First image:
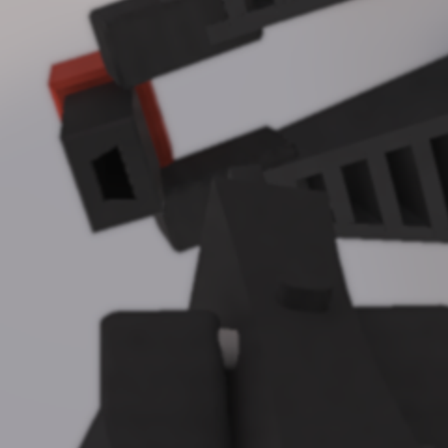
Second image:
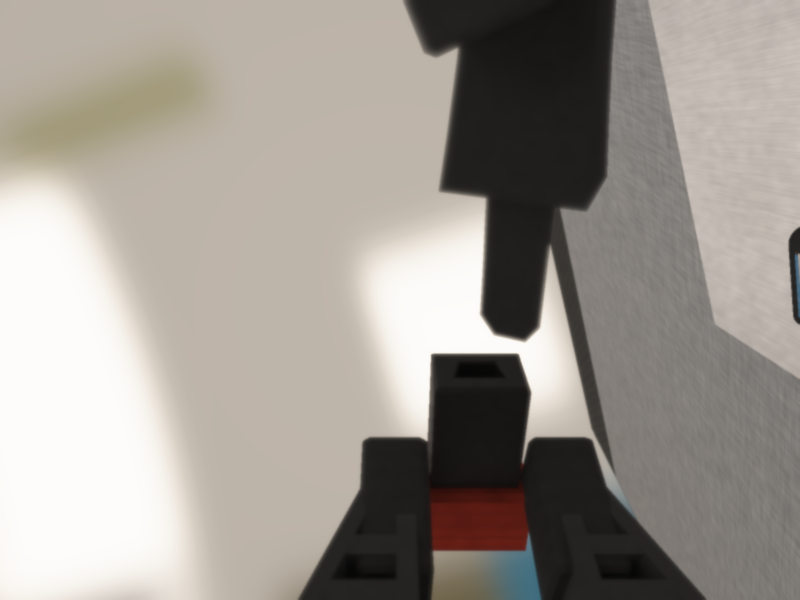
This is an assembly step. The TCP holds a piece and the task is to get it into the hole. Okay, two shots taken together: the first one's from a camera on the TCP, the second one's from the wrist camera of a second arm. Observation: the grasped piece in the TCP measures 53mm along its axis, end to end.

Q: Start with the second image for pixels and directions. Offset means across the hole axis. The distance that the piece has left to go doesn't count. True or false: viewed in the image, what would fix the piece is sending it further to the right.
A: False
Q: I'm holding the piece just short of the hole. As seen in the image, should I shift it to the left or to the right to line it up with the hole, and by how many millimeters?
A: To the left, 2.8 mm
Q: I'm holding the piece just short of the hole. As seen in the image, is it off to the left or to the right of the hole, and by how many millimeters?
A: To the right, 2.8 mm
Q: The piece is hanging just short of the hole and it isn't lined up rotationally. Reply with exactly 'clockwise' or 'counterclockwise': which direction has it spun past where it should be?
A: clockwise
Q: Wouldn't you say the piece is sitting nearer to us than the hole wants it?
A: Yes
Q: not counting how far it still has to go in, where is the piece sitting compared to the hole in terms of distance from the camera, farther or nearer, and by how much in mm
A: nearer, 10.8 mm
